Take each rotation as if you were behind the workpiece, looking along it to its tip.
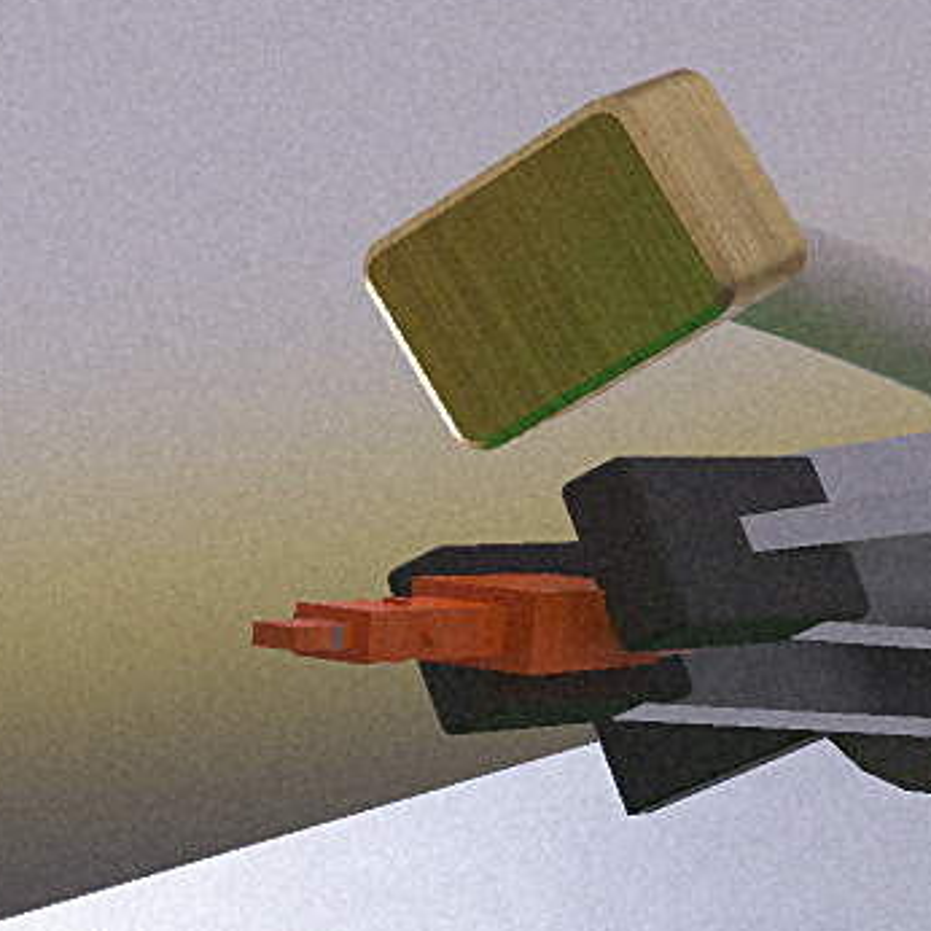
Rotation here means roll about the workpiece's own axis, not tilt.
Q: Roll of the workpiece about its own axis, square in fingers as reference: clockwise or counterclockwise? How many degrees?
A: counterclockwise, 29°
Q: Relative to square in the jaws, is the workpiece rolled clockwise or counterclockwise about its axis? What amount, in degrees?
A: counterclockwise, 29°
